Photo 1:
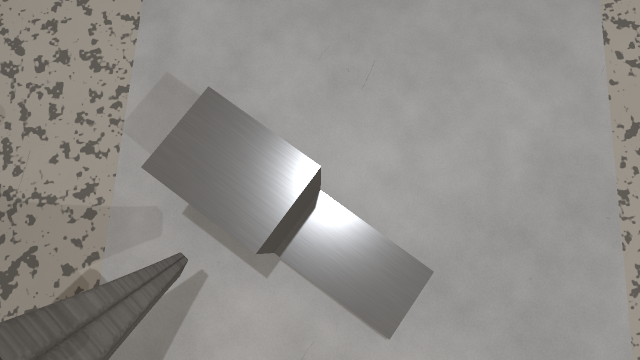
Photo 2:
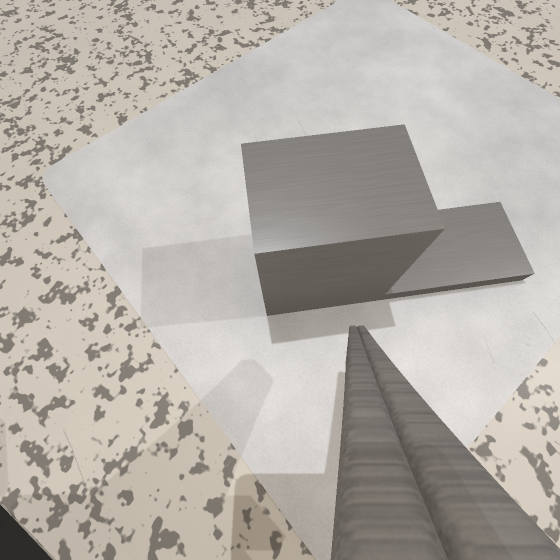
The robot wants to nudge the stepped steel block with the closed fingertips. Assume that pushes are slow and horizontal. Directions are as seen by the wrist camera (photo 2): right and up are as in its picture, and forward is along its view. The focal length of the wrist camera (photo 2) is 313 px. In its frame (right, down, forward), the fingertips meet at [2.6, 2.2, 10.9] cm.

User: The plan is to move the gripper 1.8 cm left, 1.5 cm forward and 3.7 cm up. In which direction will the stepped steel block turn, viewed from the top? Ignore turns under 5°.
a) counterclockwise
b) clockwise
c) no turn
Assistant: b

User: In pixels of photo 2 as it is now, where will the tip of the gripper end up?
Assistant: [300, 242]

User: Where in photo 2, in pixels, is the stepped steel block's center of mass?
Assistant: [344, 239]
